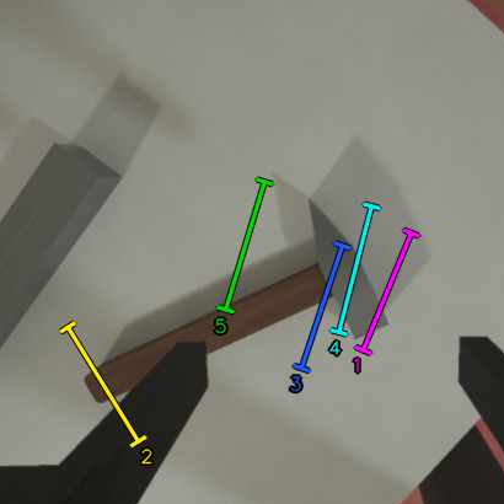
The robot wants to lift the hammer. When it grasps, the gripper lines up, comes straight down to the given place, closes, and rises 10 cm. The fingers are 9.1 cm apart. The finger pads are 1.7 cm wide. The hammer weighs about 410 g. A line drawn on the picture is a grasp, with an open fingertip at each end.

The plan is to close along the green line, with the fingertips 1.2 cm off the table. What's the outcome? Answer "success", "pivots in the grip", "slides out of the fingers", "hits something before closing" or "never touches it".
hits something before closing
